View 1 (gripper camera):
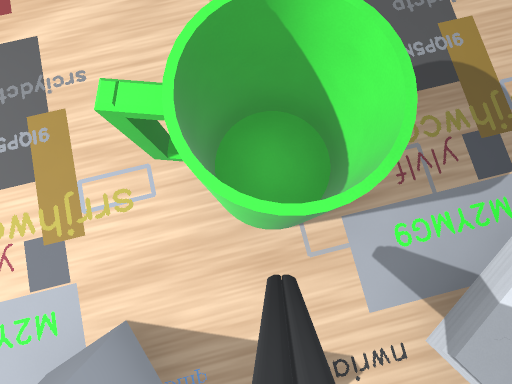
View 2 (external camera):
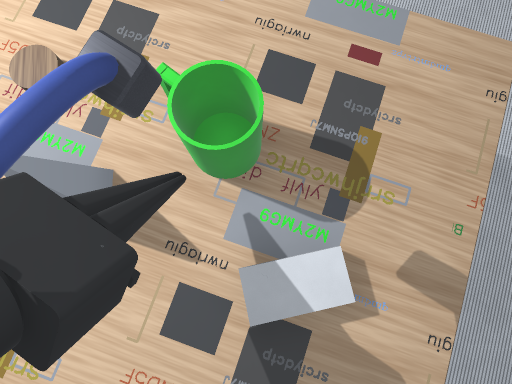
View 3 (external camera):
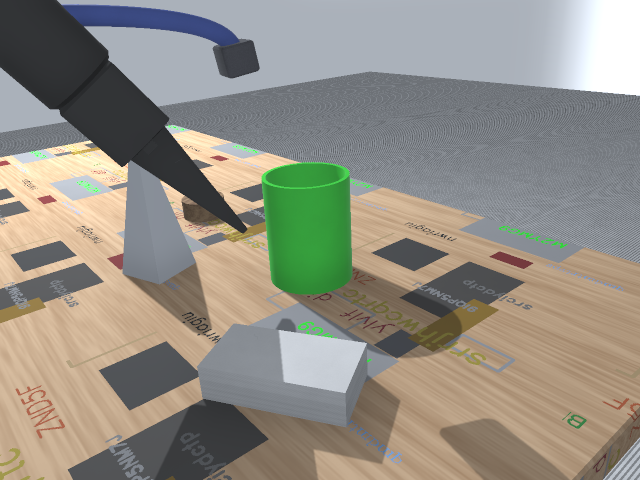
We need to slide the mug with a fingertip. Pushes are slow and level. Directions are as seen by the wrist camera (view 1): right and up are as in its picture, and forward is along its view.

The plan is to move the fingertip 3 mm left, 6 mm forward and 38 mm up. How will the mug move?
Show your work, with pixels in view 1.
The push goes from (281, 279) to (273, 183).
In view 1, it goes mostly up.
The center of mass is at (264, 144). Projected to the push's height, it's at (265, 132).
The push's line passes through the center of mass.
Pushing up, through the center of mass, slides it with almost no turn.
Answer: It slides along with almost no turn.
